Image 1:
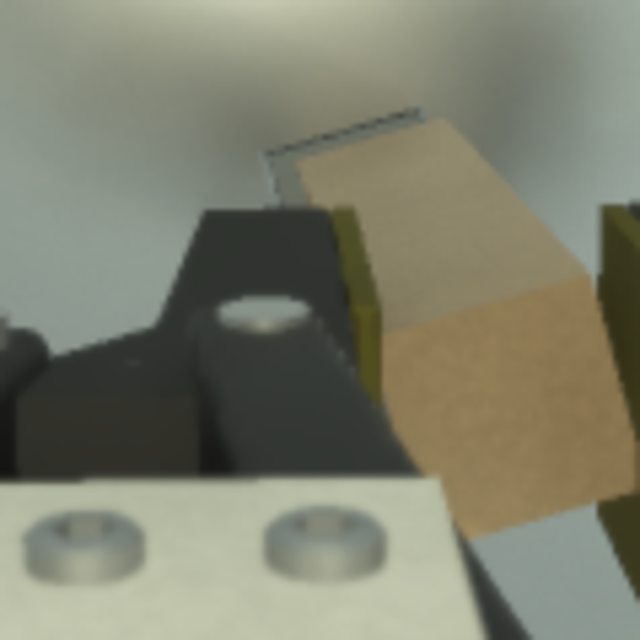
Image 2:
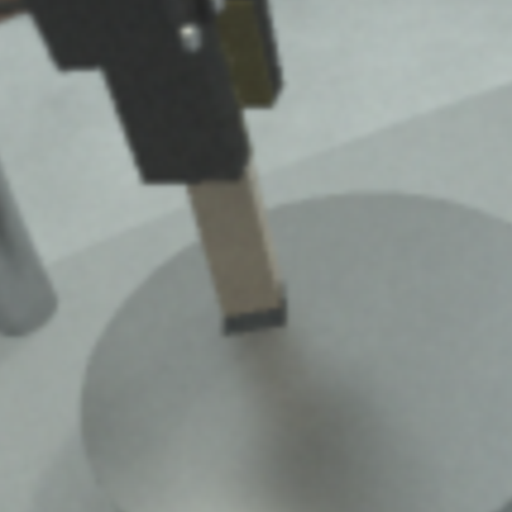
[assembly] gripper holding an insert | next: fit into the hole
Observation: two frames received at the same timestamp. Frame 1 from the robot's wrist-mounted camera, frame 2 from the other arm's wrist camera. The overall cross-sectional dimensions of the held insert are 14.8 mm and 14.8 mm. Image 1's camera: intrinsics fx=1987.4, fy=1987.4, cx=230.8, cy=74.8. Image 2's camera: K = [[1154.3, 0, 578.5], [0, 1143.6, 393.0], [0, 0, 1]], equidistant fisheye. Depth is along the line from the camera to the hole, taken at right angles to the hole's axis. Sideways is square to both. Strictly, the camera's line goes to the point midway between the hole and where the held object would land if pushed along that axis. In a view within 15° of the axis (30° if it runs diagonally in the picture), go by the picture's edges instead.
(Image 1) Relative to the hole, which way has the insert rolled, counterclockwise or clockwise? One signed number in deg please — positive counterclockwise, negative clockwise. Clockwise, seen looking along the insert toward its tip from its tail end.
-1
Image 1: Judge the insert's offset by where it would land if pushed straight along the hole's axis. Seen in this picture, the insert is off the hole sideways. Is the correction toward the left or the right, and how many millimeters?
Toward the left, 2 mm
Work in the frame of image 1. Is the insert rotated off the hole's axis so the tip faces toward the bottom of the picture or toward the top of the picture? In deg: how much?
1 deg down
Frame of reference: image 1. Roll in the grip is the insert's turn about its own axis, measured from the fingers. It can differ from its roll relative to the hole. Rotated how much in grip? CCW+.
+15°
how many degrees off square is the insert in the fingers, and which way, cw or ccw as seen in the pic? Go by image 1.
15° ccw
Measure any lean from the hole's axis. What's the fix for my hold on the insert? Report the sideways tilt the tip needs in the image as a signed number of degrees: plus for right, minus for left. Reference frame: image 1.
3°
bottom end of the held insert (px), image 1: [390, 211]
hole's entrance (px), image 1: [365, 210]
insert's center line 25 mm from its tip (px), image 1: [426, 273]
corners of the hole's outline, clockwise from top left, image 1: [266, 158], [419, 113], [462, 261], [311, 305]
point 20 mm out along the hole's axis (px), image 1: [378, 260]
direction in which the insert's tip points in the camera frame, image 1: [-0.04, -0.14, 0.99]
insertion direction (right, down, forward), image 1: [0.01, -0.15, 0.99]
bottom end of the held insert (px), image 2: [252, 293]
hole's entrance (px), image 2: [254, 308]
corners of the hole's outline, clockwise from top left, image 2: [225, 294], [282, 283], [285, 324], [225, 334]
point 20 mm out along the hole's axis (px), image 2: [237, 249]
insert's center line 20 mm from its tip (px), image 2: [235, 230]
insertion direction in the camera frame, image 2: [0.01, 0.67, 0.74]
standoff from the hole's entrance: 3 mm
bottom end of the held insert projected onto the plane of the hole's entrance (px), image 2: [254, 302]
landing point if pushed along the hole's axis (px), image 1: [388, 204]
